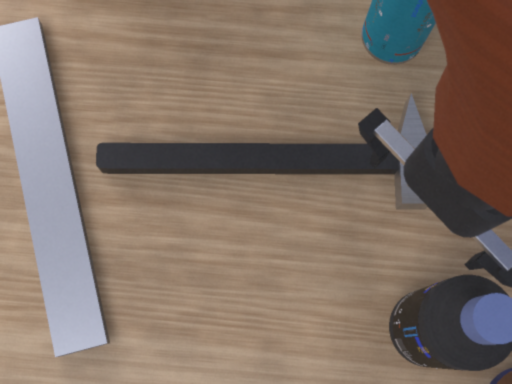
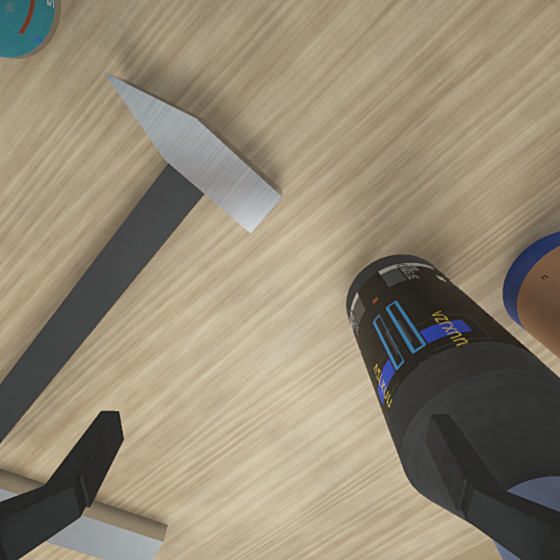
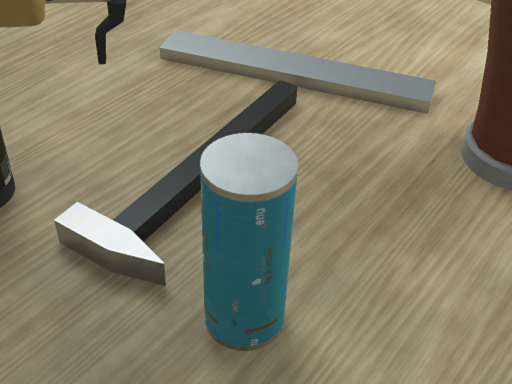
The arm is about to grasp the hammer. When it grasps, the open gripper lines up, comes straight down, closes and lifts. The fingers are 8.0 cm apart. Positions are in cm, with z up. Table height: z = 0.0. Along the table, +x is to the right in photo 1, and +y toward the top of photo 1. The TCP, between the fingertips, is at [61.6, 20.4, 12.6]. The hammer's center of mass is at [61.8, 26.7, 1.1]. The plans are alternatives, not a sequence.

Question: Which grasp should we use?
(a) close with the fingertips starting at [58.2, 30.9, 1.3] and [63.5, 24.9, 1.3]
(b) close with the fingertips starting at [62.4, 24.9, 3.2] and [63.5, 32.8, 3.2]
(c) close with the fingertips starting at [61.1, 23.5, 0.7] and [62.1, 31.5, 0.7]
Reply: (c)

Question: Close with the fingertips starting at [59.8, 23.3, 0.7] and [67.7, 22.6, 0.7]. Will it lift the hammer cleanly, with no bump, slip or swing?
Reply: No.

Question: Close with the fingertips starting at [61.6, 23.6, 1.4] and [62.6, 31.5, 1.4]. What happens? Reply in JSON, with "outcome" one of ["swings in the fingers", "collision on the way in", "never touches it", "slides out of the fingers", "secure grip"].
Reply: {"outcome": "secure grip"}
